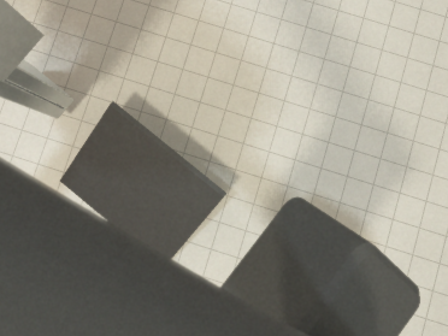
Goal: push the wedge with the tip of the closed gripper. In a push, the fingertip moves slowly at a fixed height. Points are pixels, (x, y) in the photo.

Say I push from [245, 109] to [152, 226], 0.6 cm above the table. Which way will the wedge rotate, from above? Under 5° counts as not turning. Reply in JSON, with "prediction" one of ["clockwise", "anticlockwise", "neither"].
{"prediction": "clockwise"}

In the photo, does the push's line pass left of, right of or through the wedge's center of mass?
Right of it

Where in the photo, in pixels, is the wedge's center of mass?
[148, 176]

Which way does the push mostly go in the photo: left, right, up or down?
down
